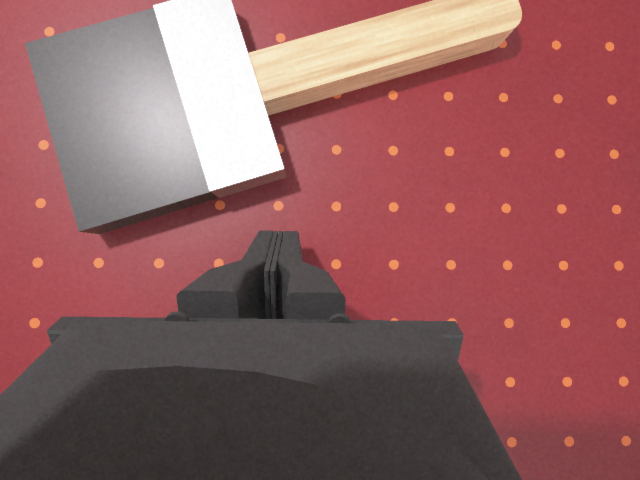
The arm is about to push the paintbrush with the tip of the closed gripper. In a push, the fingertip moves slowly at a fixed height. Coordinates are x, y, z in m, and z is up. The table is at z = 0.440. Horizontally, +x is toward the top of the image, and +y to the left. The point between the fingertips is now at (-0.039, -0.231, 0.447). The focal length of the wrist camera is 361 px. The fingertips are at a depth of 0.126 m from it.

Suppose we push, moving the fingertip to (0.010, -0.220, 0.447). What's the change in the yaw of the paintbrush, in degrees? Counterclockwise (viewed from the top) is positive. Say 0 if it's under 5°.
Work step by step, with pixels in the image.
The push goes from (278, 260) to (246, 120).
In the image, it goes mostly up.
The center of mass is at (235, 91).
The push's line passes through the center of mass.
Pushing up, through the center of mass, slides it with almost no turn.
Answer: 0
